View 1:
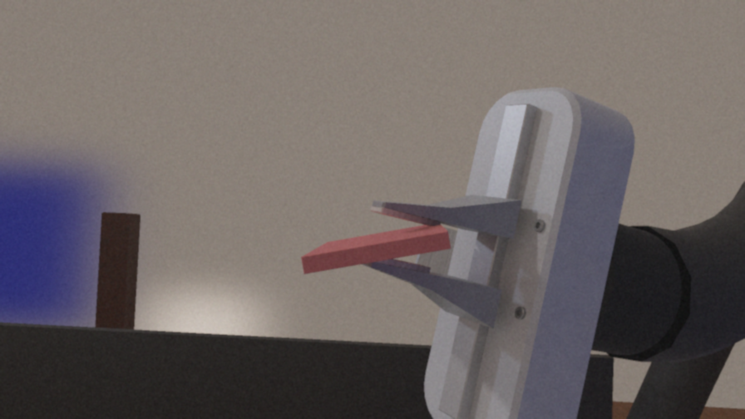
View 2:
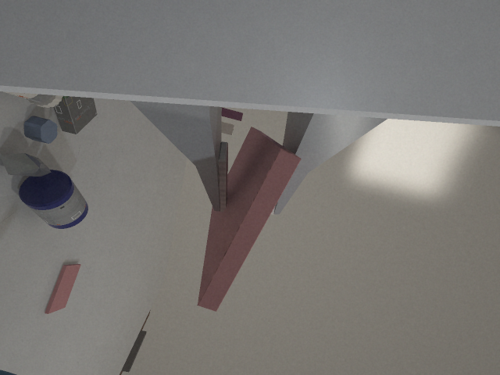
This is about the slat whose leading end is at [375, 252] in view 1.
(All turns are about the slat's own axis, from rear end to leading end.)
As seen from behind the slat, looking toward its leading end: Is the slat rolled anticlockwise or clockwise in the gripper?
Clockwise
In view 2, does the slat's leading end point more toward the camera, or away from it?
Away
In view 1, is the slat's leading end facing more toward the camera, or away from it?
Toward
